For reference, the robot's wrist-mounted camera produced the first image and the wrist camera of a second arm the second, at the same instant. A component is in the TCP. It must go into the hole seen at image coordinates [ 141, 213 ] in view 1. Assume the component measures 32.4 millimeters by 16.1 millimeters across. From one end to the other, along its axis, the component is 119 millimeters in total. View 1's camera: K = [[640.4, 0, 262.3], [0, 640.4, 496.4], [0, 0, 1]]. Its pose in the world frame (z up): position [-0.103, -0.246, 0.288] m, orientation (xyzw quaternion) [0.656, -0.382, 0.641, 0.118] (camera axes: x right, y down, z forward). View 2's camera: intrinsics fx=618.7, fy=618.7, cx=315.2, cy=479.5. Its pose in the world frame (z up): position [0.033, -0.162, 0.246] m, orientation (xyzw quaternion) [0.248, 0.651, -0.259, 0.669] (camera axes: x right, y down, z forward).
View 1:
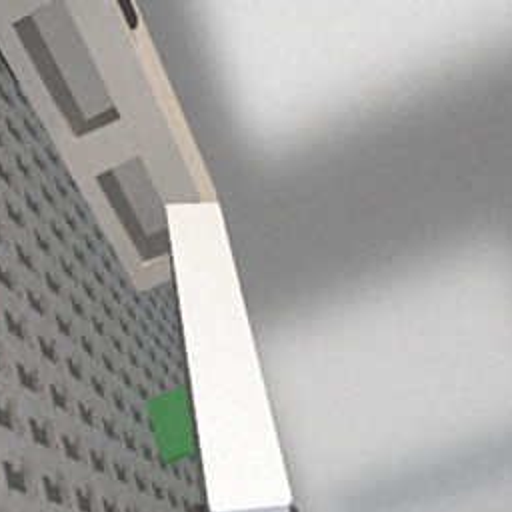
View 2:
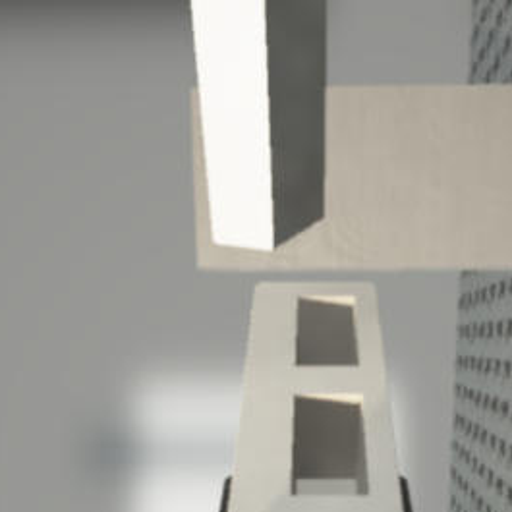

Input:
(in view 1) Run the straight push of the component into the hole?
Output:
Not yet. Swing the component's tail end 6° to the left and 10° nearer to the camera, pivoting on its tip. Roll it 23° anticlockwise, as seen from its tail end. Shift the component 18.1 mm to the left and 2.7 mm nearer to the camera. Then slide it straight in.
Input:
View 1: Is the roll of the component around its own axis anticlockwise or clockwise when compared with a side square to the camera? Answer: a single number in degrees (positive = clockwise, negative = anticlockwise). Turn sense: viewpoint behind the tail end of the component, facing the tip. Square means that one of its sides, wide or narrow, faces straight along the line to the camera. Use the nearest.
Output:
7
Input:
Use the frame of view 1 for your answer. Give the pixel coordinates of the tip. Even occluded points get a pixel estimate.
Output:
(194, 251)
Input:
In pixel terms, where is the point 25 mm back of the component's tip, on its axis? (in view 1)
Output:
(202, 296)
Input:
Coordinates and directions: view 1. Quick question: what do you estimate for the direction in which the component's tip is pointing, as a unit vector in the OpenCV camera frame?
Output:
[-0.16, -0.78, 0.61]
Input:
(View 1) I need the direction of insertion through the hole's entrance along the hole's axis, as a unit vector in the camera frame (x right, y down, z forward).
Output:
[-0.10, -0.66, 0.75]
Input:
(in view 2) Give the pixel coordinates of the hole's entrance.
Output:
(326, 329)
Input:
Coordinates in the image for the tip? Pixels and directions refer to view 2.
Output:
(272, 231)
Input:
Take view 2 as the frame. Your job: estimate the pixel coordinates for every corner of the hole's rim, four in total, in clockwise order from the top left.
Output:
(297, 296), (354, 296), (359, 366), (295, 366)
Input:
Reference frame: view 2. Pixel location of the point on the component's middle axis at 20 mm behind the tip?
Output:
(269, 145)
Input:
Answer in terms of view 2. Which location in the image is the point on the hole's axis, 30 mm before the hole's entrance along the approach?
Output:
(328, 223)
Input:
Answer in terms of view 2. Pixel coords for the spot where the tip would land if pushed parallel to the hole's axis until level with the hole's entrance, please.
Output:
(276, 306)
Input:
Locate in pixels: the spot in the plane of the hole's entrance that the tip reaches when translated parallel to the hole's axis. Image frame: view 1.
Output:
(193, 227)
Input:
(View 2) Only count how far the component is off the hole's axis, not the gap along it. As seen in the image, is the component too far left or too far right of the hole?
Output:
Too far left
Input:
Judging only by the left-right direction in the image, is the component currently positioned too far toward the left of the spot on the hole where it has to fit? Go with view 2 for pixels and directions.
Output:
Yes
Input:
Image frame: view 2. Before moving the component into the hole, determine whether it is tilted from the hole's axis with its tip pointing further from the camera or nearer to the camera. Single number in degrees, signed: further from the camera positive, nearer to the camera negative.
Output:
-11
